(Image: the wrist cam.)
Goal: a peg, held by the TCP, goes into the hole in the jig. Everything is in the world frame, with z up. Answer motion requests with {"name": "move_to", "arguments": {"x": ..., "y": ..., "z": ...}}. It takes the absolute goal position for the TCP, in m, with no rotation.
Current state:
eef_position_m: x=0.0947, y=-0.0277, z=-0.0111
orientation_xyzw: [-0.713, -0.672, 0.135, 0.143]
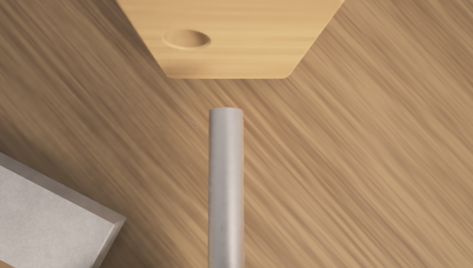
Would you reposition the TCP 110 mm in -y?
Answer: {"name": "move_to", "arguments": {"x": 0.0947, "y": -0.1377, "z": -0.0111}}

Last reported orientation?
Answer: [-0.713, -0.672, 0.135, 0.143]
